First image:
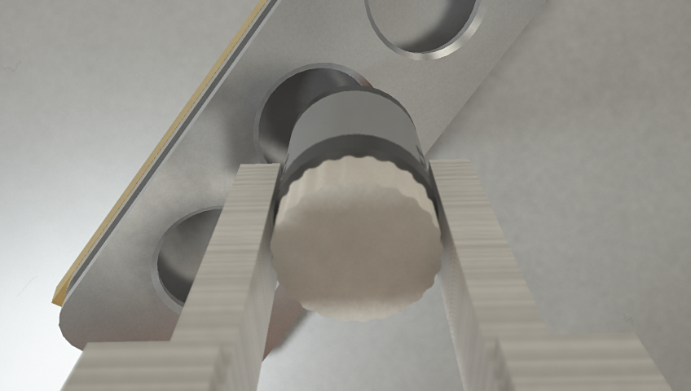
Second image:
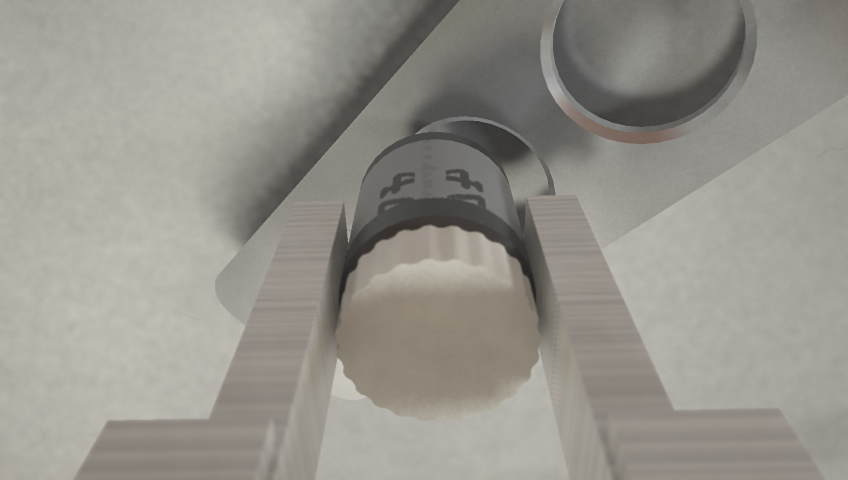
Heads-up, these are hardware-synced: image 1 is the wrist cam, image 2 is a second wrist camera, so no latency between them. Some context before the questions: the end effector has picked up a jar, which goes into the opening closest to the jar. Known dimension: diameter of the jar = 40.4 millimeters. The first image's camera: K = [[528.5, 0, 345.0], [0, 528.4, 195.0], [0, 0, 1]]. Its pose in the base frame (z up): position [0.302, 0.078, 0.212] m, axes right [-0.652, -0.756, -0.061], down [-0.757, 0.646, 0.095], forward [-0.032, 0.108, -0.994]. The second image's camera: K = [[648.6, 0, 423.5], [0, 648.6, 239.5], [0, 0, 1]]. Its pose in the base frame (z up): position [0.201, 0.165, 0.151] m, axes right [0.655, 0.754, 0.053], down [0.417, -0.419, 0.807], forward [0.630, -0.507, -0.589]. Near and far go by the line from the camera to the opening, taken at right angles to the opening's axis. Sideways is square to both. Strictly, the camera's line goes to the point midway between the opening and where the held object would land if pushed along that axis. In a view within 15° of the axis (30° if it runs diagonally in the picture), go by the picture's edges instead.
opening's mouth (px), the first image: [321, 132]
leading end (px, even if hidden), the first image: [354, 143]
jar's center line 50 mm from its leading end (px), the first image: [356, 229]
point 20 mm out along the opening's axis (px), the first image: [339, 149]
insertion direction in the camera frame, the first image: [-0.31, -0.37, 0.88]
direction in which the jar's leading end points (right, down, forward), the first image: [0.00, -0.50, 0.87]
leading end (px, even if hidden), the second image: [434, 200]
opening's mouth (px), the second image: [473, 192]
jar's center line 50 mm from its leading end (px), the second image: [437, 310]
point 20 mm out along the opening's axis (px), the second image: [452, 232]
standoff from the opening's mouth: 10 mm
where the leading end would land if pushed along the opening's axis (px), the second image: [446, 181]
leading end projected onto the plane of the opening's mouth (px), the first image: [344, 135]
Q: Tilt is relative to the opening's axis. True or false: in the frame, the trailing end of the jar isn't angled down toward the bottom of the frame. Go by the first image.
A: False
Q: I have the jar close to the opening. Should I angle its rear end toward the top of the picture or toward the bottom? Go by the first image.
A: Top
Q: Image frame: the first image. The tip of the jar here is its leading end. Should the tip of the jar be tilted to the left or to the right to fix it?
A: The tip should be tilted to the left.
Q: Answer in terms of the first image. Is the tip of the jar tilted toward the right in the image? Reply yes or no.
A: yes
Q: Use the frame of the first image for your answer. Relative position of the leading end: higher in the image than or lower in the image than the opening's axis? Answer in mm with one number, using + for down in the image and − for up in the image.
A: 2
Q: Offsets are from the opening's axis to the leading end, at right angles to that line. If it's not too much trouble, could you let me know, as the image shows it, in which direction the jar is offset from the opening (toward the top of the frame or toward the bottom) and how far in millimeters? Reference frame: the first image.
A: Toward the bottom of the frame, 2 mm
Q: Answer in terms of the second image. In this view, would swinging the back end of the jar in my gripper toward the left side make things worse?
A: No
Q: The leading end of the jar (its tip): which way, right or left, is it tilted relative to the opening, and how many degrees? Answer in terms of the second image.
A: Left, 14°
